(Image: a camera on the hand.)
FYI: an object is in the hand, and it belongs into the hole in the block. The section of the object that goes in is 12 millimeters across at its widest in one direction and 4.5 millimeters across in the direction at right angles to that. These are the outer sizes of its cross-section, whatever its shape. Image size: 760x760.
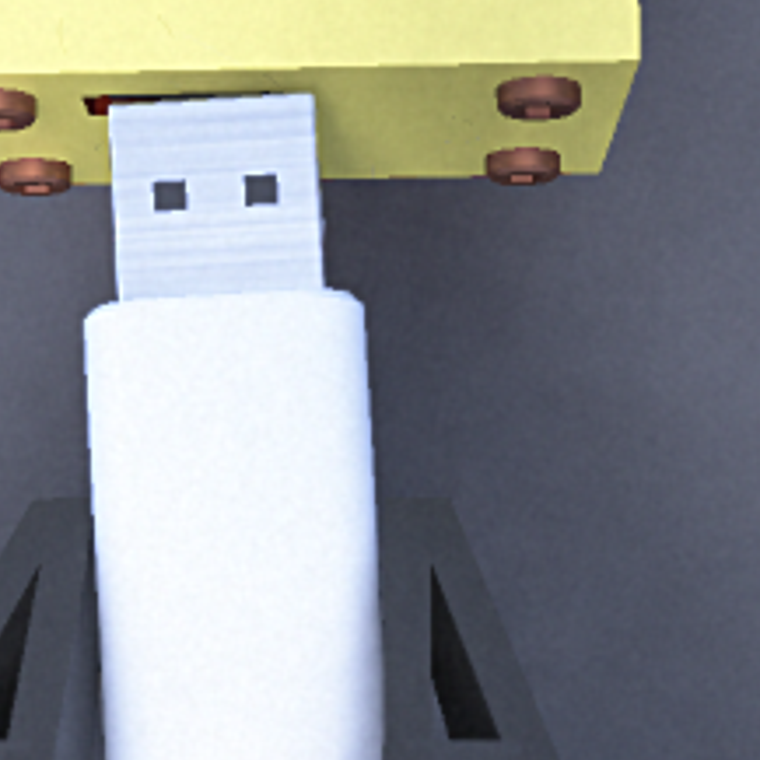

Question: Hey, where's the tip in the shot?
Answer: x=213, y=106

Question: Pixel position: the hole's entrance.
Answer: x=186, y=103

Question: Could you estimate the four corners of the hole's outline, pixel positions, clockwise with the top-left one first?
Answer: x=80, y=95, x=287, y=91, x=290, y=111, x=89, y=116

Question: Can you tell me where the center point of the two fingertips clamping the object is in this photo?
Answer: x=244, y=546

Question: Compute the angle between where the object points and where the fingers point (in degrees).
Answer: 41

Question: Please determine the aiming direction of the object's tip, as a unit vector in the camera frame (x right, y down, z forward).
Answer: [-0.06, -0.99, 0.11]

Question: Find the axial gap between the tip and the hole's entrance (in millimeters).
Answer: 1

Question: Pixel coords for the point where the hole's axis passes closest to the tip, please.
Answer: x=187, y=125

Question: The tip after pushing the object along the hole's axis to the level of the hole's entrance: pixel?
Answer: x=213, y=84

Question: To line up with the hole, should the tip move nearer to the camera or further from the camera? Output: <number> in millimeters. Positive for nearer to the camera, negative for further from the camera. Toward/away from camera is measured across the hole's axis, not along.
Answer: -5

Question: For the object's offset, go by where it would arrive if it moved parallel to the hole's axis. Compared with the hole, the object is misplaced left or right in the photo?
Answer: Right

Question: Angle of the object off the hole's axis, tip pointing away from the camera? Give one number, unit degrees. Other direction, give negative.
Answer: 0

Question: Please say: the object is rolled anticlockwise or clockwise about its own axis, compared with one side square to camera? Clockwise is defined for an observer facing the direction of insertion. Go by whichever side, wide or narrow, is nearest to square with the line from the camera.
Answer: anticlockwise
